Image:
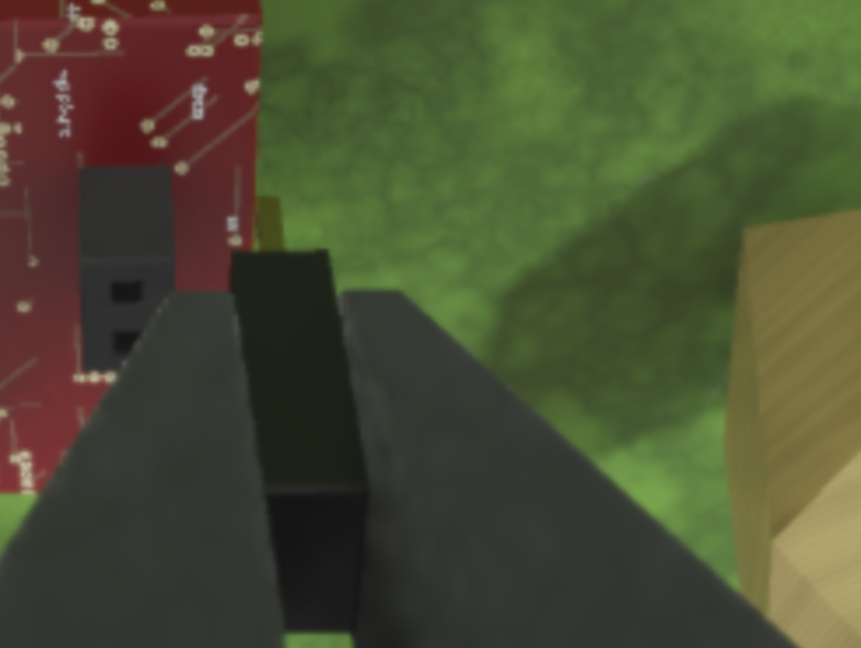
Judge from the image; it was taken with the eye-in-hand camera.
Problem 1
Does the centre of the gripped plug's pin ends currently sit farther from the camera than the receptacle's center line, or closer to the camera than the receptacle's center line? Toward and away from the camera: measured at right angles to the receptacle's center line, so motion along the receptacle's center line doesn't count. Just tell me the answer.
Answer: closer

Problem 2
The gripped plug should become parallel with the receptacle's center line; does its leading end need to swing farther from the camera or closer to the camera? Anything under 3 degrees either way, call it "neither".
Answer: closer

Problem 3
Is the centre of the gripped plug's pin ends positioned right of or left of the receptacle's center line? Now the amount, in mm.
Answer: 10.0 mm right

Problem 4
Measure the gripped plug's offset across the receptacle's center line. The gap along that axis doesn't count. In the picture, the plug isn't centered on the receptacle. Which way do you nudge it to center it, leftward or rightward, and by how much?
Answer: Leftward, 10.0 mm

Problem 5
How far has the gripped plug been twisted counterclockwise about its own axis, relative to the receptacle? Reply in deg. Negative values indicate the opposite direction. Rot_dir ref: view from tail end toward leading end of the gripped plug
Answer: -1
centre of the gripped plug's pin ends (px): (265, 236)
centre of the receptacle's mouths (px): (128, 319)
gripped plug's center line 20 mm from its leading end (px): (289, 432)
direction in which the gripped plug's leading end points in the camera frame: [0.00, -0.55, 0.84]
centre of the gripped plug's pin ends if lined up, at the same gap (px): (128, 339)
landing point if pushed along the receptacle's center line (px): (263, 217)
